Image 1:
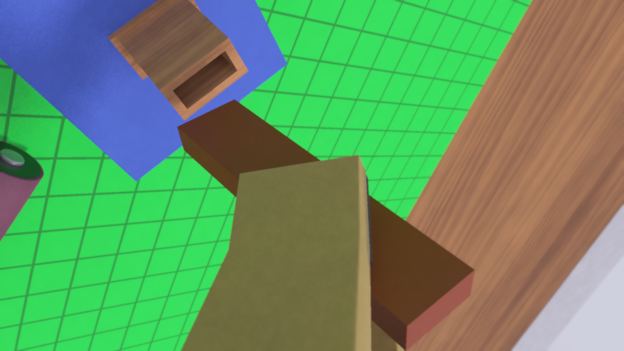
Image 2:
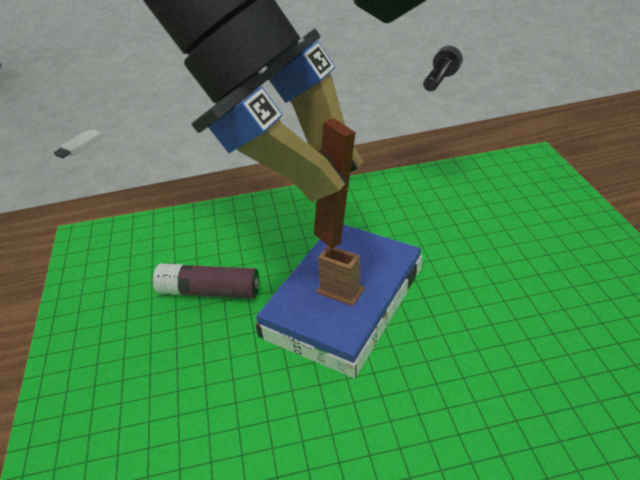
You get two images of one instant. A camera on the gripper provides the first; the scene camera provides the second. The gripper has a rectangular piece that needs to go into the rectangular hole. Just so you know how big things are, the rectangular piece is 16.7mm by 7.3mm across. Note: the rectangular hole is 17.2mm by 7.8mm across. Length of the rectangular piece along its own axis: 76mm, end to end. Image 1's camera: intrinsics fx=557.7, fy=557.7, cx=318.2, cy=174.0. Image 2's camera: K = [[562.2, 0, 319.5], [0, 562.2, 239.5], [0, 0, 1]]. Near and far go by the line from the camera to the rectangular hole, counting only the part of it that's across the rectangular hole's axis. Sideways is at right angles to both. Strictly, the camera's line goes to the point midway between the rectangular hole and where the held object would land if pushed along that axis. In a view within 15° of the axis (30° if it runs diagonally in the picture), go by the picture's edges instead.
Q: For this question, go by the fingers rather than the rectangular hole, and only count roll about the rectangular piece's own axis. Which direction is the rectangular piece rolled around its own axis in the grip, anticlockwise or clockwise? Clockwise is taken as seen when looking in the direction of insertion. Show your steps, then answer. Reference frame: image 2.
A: Across its tip, its midline runs from (317, 231) to (336, 246)
Square in the fingers, that would run from (314, 233) to (339, 244)
So it's rolled about 21° clockwise
Answer: clockwise

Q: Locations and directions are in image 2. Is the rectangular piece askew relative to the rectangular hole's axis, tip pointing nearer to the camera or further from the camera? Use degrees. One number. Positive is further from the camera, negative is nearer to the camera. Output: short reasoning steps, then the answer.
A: Tip at (326, 238)
50 mm back along its center line: (334, 169)
If it were straight, that would be at (322, 168)
The difference has a component of 0.6 px nearer to the camera
At about 1.04 px/mm, that's 0.6 / 1.04 = 0.6 mm
Its tail end leans asin(0.6 / 50) = 1° that way, so its tip points further from the camera
Answer: 1

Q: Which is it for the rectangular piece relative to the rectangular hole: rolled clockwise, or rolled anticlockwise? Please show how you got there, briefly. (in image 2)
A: Across its tip, its midline runs from (317, 231) to (336, 246)
Matched to the rectangular hole, that would run from (314, 233) to (339, 244)
So it's rolled about 20° clockwise
Answer: clockwise

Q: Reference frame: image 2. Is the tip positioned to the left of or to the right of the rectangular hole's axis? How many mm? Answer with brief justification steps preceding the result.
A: Tip at (326, 238), rectangular hole at (338, 256)
Gap along the axis ≈ 12.8 mm
Pushed straight in, it lands at (328, 254)
Its miss has a component of 10.8 px to the left
Scale that way ≈ 1.64 px/mm
Offset = 10.8 / 1.64 = 6.6 mm
Answer: left, 6.6 mm

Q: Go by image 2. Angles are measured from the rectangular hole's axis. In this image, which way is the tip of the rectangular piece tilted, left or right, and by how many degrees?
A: Left, 8 degrees

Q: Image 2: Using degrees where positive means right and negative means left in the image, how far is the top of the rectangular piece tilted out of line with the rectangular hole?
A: 8°

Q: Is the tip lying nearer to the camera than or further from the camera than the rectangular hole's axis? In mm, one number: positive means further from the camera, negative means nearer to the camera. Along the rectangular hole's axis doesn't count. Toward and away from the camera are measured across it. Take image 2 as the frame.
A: 2.3

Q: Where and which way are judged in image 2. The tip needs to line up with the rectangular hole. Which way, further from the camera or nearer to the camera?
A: nearer
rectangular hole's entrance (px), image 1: (206, 80)
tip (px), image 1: (209, 124)
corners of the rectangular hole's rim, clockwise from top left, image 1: (172, 90), (225, 50), (237, 70), (187, 109)
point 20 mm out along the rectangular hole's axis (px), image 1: (242, 119)
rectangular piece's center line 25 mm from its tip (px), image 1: (266, 170)
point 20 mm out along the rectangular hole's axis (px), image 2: (337, 231)
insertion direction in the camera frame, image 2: [0.06, 0.75, 0.65]
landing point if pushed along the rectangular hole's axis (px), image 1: (187, 99)
